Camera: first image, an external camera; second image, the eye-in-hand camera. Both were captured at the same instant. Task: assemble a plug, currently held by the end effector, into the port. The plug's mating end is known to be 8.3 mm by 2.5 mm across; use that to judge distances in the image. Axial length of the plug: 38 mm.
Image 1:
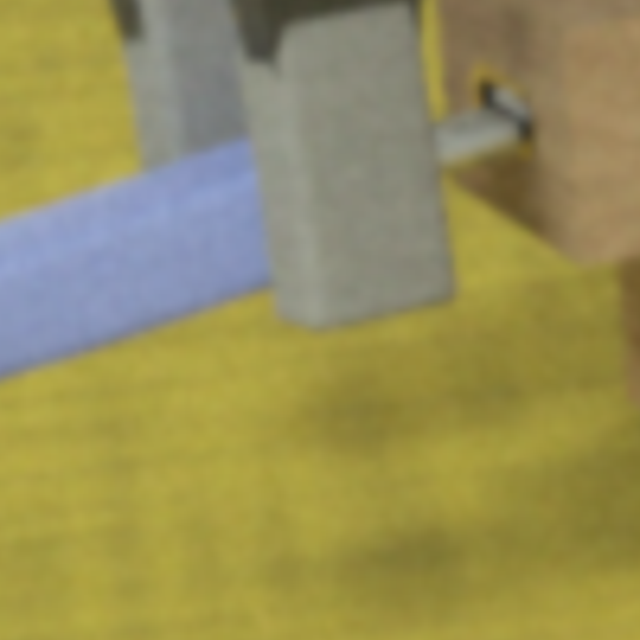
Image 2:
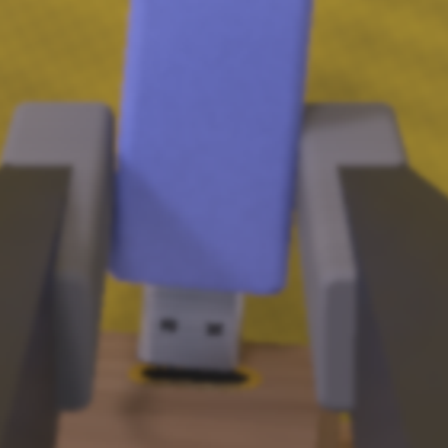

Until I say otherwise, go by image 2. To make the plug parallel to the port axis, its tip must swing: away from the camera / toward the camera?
away
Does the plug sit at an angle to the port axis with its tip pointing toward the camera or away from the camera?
toward
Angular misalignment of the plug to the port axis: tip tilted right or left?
left
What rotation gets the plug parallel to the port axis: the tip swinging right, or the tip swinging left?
right
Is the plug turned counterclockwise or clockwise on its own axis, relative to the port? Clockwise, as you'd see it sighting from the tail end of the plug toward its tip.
counterclockwise
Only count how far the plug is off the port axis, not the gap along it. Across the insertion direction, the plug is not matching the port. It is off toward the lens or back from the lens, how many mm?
Back from the lens, 1 mm.
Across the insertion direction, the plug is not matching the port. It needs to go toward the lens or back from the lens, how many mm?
Toward the lens, 1 mm.
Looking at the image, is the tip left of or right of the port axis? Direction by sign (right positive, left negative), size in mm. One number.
-1
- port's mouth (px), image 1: (504, 109)
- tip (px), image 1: (502, 127)
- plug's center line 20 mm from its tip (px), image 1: (214, 227)
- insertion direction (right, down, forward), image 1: [0.88, -0.14, 0.46]
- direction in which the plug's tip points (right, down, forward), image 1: [0.89, -0.28, 0.36]
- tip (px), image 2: (187, 364)
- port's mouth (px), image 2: (194, 376)
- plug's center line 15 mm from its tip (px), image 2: (205, 179)
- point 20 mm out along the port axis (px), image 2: (194, 134)
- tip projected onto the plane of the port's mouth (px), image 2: (187, 371)
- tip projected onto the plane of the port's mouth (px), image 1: (510, 125)
